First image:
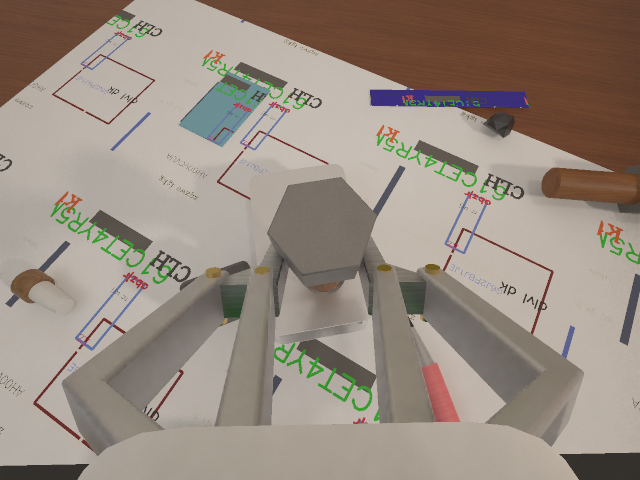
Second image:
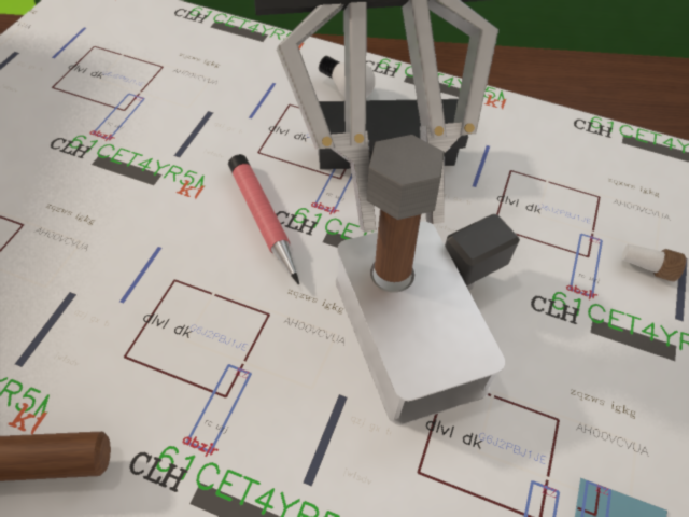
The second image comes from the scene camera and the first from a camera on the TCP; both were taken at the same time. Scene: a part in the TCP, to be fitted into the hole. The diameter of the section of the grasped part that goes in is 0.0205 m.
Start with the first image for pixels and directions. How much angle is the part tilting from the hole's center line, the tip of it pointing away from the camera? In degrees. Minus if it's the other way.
6
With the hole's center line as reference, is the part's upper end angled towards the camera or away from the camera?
Towards
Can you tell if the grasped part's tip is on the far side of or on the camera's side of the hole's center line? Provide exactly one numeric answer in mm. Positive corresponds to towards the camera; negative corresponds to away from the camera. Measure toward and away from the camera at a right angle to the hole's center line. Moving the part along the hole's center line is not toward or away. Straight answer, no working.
0.8
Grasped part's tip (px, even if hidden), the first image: (323, 273)
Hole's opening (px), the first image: (323, 273)
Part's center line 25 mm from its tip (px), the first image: (322, 262)
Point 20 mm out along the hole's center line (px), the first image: (323, 260)
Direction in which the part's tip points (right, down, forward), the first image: [-0.01, 0.30, 0.95]
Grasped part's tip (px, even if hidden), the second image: (393, 270)
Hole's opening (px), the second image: (392, 273)
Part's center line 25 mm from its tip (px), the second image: (397, 238)
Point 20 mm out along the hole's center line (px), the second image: (396, 252)
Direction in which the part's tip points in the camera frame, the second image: [-0.02, 0.66, 0.75]
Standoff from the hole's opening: 2.0 mm
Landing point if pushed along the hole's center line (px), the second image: (392, 272)
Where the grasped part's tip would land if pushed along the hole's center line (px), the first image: (323, 274)
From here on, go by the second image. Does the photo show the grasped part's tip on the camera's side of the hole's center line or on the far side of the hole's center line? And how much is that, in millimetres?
0.9 mm to the far side
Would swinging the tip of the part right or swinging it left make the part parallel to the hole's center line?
Left
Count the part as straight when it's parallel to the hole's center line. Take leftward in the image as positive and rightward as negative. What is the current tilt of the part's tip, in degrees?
-2°
